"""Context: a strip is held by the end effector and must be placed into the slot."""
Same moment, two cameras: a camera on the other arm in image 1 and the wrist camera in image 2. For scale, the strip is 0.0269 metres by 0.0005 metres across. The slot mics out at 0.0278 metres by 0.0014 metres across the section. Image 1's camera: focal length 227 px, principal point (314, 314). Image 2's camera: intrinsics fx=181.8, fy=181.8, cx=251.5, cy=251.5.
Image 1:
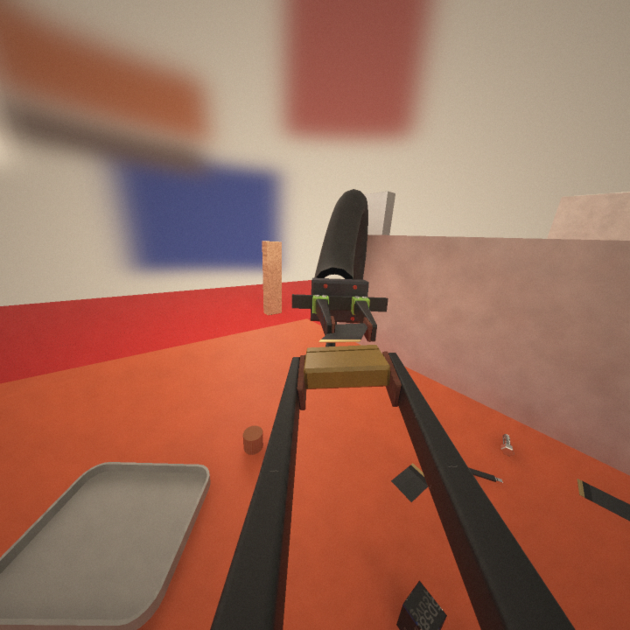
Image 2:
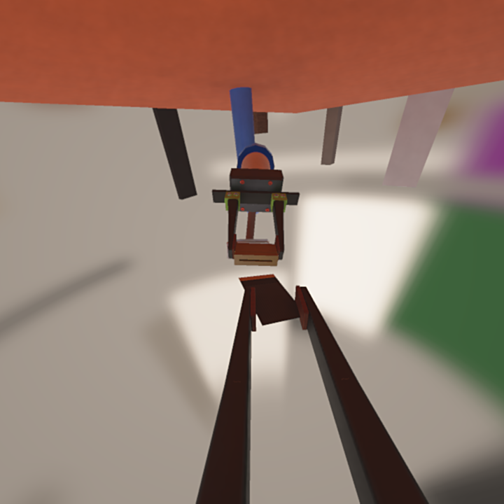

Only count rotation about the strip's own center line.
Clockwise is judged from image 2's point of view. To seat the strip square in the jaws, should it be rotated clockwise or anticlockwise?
anticlockwise
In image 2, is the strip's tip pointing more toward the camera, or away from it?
away
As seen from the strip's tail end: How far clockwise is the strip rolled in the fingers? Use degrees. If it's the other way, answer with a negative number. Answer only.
11
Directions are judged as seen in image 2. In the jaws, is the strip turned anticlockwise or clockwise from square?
clockwise
